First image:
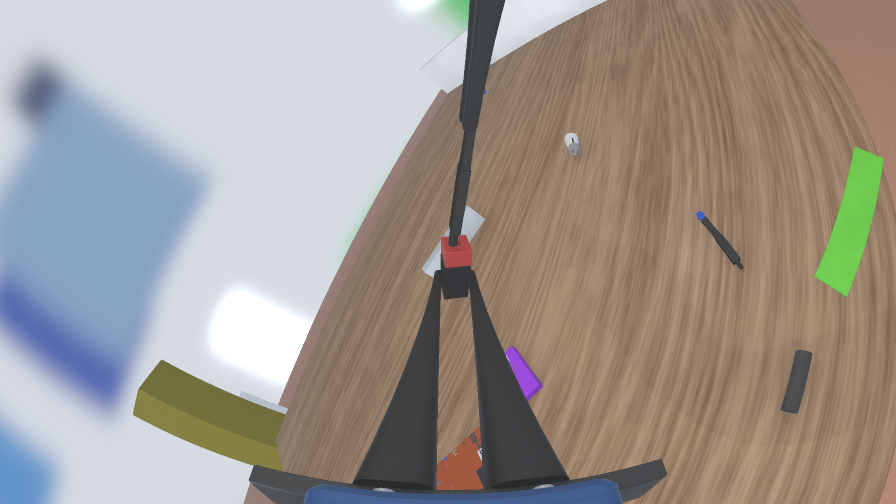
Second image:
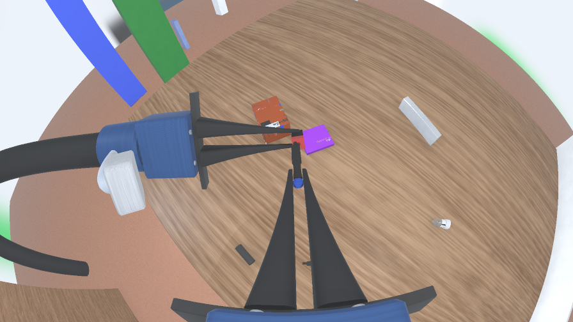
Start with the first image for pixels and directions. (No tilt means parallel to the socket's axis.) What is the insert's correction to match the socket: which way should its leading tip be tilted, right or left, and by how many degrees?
Right, 5 degrees
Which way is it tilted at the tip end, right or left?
left
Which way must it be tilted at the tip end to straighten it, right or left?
right
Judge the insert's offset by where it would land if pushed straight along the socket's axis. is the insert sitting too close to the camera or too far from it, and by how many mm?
too close to the camera, 3 mm
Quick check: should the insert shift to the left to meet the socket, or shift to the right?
It should shift to the right.
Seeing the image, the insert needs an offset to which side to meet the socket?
The right
